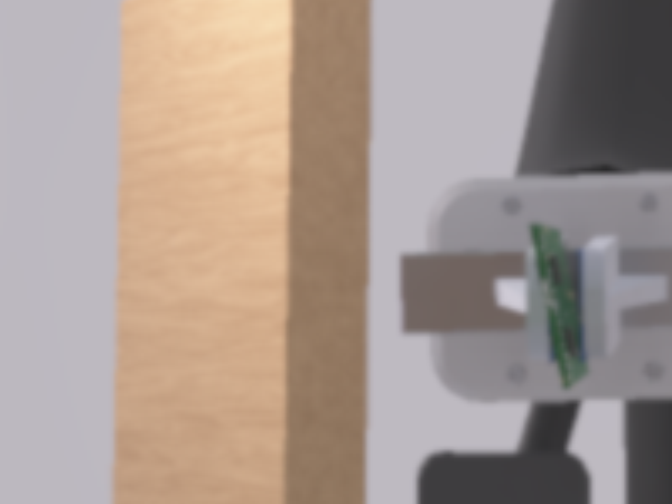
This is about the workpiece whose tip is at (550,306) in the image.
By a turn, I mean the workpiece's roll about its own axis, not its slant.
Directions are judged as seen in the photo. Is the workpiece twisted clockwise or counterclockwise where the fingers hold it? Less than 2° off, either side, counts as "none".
counterclockwise
